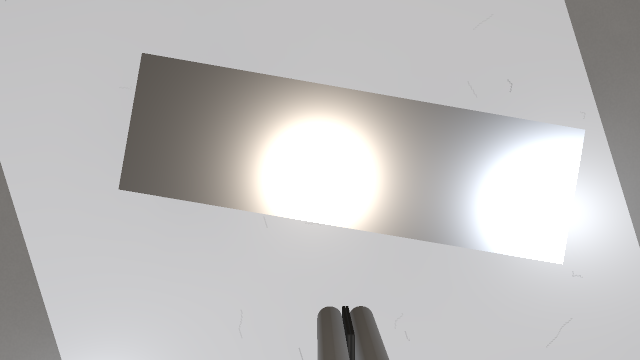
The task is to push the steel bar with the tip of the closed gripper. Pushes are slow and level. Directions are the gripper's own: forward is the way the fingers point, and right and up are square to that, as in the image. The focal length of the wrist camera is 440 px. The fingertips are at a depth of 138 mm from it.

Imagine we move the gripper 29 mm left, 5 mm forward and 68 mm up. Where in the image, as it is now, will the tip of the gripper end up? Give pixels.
(252, 120)

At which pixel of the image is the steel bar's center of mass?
(349, 161)

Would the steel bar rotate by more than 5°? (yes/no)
yes

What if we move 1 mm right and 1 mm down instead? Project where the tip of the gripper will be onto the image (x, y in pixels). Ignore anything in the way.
(349, 342)

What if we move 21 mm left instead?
(279, 339)
